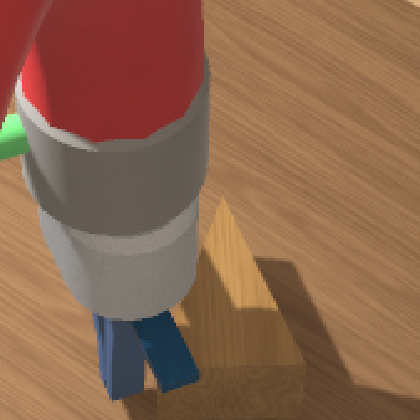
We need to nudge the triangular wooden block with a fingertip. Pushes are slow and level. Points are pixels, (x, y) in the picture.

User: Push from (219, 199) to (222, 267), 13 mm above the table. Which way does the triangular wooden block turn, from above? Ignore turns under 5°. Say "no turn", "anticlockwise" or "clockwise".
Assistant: no turn
